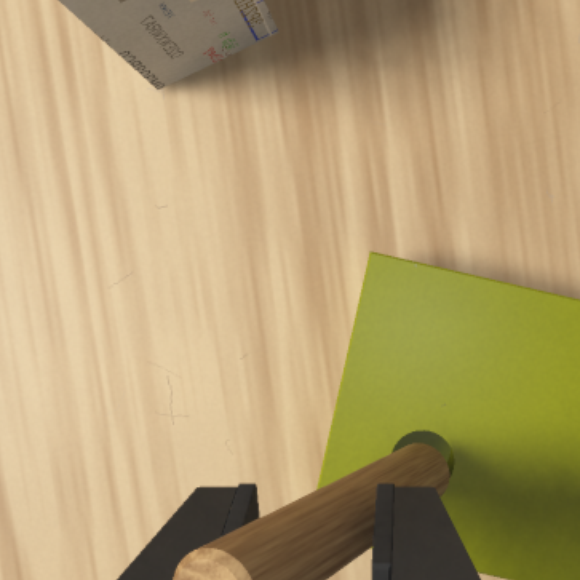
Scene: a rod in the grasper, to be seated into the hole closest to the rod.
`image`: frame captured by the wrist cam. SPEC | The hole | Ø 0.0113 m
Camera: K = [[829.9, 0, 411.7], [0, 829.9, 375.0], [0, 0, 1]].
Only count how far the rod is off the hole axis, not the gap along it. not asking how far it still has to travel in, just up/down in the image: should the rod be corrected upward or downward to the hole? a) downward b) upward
b
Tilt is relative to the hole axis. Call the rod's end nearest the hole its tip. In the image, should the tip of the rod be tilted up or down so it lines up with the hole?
down
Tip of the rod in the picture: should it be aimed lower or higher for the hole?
lower
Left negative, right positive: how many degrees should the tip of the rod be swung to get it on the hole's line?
-21°
